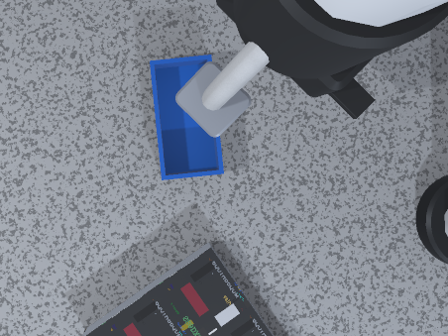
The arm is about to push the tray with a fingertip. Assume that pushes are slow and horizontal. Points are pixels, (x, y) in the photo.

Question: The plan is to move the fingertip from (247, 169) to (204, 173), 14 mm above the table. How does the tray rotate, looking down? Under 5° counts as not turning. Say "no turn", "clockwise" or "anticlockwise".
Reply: clockwise
